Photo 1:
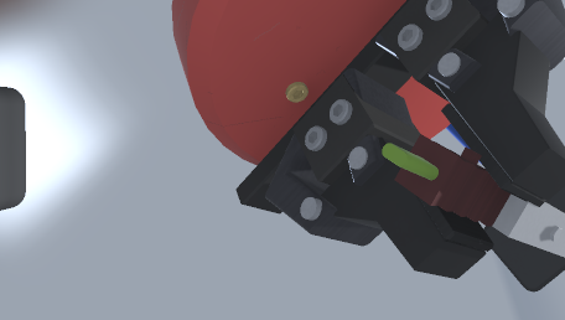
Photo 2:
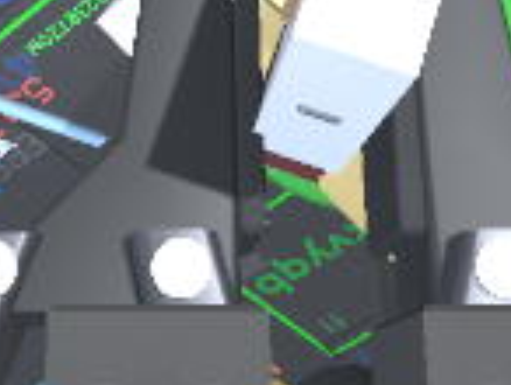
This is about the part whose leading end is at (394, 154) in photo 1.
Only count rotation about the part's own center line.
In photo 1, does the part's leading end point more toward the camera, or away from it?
Toward
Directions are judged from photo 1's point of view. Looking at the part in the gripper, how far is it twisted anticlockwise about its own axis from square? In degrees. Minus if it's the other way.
20
